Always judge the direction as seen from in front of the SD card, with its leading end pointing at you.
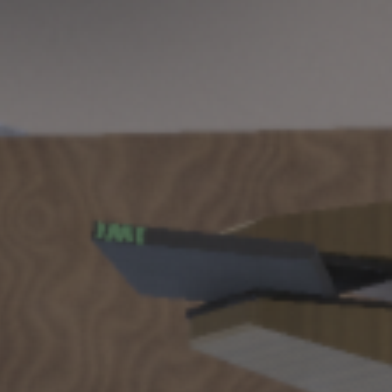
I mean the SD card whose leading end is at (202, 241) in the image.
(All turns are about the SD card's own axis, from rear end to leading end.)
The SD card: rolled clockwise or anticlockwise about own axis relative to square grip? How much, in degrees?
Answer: Clockwise, 6°
